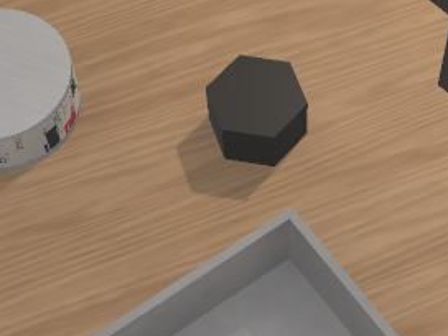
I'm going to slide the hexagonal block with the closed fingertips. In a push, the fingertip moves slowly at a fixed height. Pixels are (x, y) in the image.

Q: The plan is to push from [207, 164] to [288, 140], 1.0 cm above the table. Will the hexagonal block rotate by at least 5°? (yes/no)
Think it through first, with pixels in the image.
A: In the image, it goes mostly right.
The center of mass is at [257, 110]. Projected to the push's height, it's at [257, 116].
The push's line passes below the center of mass.
Pushing right, below the center of mass, turns it counterclockwise.
Answer: yes
